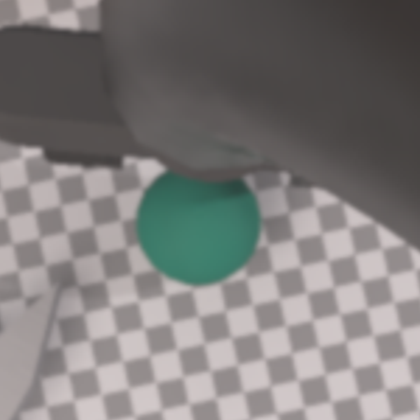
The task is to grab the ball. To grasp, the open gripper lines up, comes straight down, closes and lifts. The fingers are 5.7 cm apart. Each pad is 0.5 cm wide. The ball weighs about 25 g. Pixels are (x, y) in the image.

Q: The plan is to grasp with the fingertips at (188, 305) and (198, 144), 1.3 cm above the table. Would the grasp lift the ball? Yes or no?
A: Yes
